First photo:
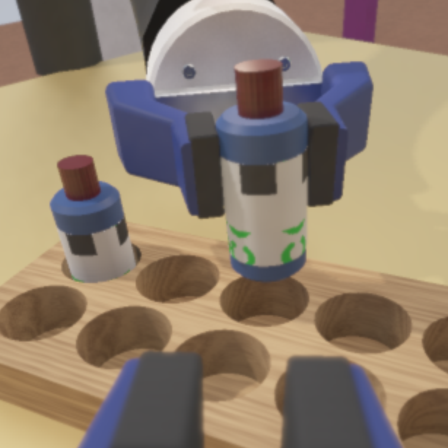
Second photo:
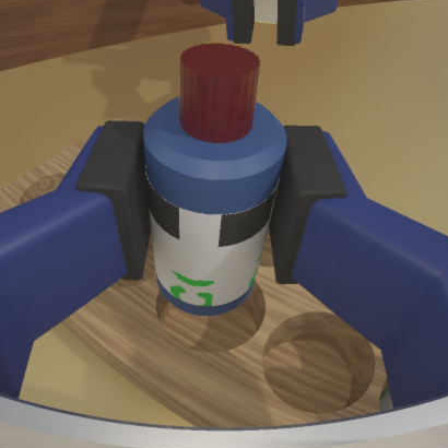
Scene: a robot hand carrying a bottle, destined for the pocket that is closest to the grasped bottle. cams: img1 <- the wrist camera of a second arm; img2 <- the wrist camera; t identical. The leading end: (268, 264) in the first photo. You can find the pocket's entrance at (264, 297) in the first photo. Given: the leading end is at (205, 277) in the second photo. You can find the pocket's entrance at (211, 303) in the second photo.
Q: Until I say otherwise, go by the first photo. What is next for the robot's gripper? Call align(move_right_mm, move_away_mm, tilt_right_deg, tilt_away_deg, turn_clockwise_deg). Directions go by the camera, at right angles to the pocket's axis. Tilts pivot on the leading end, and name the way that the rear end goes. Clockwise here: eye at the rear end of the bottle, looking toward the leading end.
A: align(-1.9, -0.1, 1, -1, 0)

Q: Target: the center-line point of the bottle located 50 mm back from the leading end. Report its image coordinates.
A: (260, 111)

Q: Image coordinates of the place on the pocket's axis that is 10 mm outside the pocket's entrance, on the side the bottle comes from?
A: (263, 274)

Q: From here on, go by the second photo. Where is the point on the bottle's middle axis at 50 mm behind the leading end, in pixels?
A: (216, 119)

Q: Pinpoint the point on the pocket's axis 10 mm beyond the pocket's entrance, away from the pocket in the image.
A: (212, 286)

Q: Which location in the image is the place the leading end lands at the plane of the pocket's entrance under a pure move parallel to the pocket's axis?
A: (204, 302)

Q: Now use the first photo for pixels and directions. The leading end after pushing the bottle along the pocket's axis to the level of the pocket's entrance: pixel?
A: (269, 297)
